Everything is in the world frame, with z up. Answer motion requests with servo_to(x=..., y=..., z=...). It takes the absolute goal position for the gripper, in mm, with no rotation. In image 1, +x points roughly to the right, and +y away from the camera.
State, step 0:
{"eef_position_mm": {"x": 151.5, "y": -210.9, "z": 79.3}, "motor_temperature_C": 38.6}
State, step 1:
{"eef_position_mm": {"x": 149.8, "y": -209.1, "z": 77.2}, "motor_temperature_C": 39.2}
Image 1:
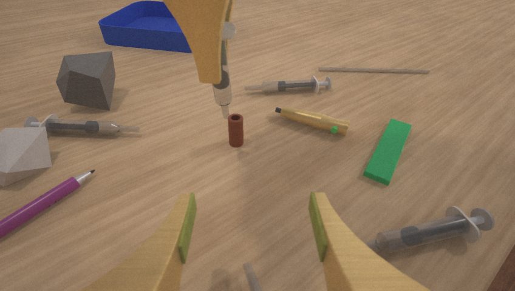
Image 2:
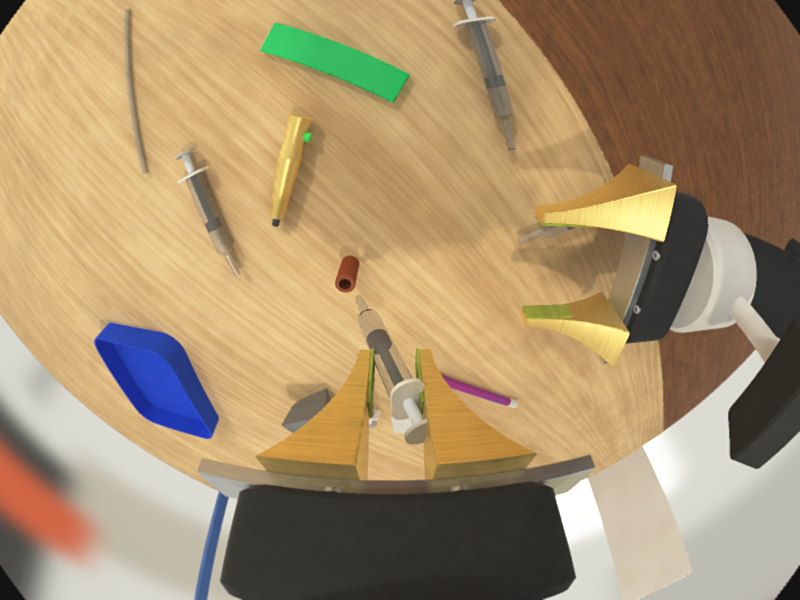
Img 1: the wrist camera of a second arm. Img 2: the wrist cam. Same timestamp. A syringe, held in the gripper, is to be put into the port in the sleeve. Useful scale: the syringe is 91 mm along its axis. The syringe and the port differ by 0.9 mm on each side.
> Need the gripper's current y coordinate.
-209.1
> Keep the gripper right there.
servo_to(x=149.8, y=-209.1, z=77.2)
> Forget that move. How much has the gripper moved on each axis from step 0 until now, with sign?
{"x": -1.7, "y": 1.8, "z": -2.1}
